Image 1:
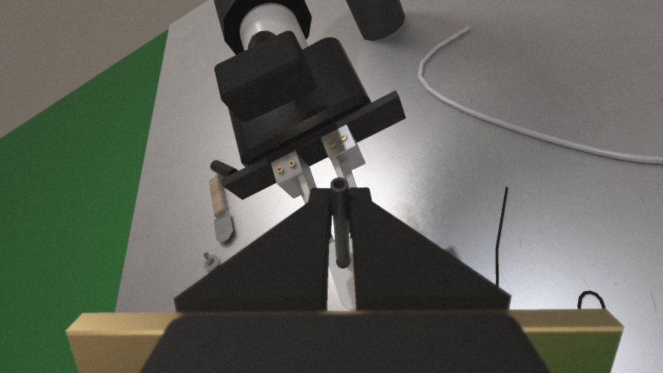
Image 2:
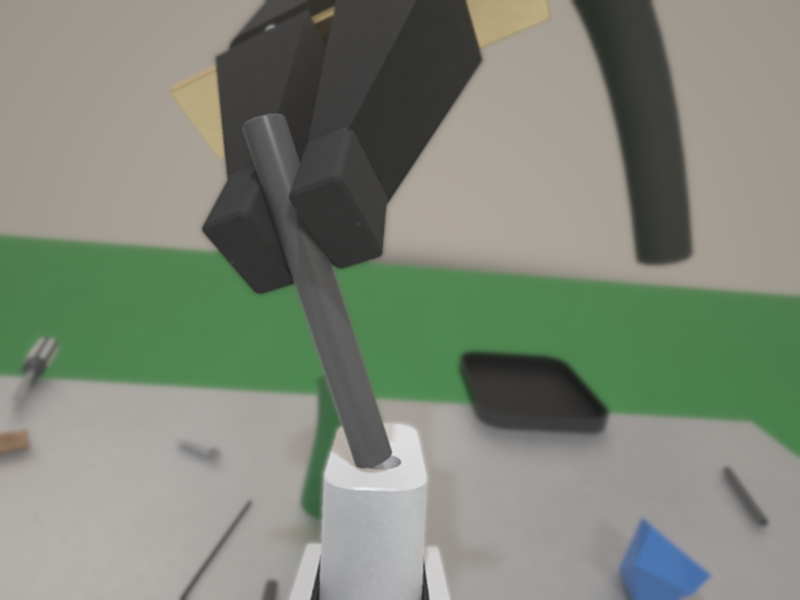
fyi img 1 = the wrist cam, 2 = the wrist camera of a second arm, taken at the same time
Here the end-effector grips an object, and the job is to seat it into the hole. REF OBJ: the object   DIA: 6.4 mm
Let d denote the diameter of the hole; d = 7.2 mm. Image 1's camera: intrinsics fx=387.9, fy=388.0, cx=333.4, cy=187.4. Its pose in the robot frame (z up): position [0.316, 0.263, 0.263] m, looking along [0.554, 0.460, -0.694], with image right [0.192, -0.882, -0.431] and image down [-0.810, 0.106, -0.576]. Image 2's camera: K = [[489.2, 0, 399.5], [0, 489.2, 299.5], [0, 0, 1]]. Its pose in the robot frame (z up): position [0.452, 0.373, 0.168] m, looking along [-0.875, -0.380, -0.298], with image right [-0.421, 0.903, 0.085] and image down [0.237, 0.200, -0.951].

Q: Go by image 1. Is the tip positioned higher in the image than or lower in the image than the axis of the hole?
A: higher

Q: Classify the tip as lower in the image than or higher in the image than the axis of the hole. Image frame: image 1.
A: higher

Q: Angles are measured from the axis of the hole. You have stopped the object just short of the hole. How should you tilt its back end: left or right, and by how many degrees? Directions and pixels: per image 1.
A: Left, 17°

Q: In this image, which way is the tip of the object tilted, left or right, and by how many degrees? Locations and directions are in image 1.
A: Left, 17 degrees

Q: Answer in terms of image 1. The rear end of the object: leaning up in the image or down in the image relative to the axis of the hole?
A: up
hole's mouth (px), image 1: (343, 260)
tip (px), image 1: (342, 254)
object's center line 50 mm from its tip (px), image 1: (339, 191)
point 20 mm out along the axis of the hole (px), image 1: (328, 249)
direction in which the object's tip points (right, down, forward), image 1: [0.04, 0.59, 0.81]
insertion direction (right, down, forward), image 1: [0.33, 0.40, 0.86]
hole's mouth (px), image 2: (379, 461)
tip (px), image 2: (373, 457)
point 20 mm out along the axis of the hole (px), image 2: (385, 342)
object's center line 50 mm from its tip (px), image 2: (273, 152)
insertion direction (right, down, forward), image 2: [-0.04, 1.00, 0.04]
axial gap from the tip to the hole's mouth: 1.5 mm
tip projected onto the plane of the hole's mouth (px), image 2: (373, 466)
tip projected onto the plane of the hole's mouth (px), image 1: (343, 255)

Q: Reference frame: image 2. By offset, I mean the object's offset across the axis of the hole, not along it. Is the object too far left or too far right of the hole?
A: left

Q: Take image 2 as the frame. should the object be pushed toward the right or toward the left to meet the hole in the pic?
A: toward the right
